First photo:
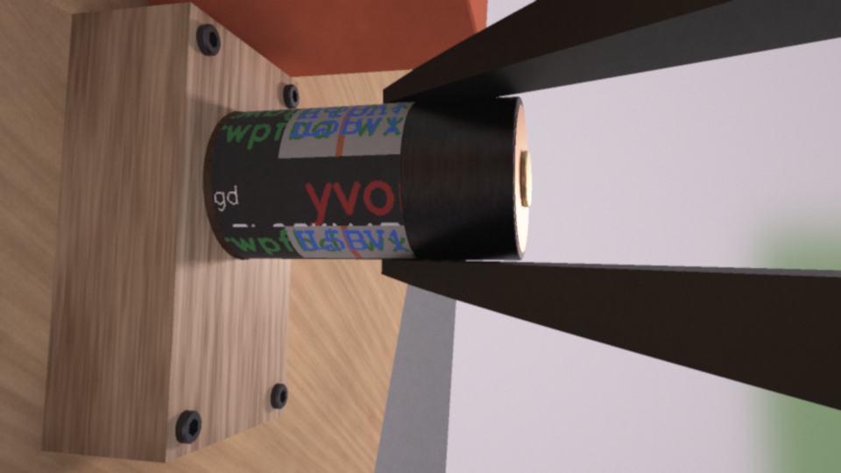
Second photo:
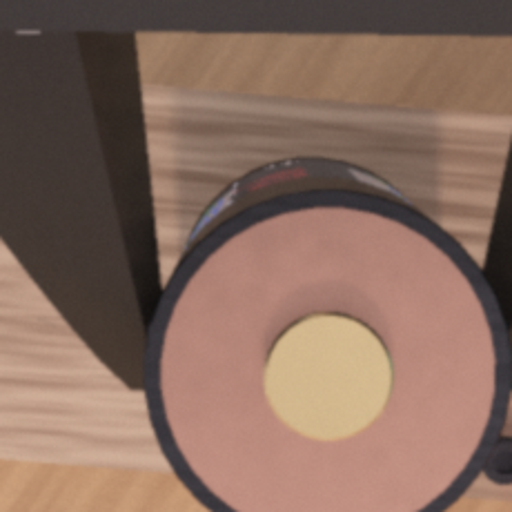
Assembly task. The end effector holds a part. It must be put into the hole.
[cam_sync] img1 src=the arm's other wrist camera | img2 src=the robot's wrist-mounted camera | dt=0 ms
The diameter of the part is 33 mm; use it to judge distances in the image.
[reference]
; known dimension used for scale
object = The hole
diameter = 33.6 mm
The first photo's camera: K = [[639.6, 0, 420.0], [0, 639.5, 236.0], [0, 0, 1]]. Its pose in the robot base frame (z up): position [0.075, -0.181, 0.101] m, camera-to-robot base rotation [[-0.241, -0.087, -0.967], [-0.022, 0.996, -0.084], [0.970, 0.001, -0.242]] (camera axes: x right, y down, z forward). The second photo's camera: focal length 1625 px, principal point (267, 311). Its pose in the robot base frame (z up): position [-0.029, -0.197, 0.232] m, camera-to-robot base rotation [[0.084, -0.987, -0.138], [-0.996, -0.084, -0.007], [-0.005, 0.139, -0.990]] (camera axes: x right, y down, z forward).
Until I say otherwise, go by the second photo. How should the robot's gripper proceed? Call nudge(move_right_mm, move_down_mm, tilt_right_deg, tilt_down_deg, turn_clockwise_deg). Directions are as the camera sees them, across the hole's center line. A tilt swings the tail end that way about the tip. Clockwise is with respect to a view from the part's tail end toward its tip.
nudge(0.0, 0.1, 0, 0, 0)
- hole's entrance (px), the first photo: (245, 186)
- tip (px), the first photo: (250, 185)
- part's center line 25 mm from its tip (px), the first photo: (354, 183)
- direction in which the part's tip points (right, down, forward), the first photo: [-0.97, 0.00, 0.24]
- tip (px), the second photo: (310, 290)
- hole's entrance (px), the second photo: (309, 289)
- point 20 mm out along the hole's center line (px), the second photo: (313, 311)
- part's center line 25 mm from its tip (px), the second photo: (316, 318)
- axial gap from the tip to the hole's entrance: 1.4 mm
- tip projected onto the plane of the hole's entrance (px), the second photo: (310, 288)
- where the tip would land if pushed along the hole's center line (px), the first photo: (244, 186)
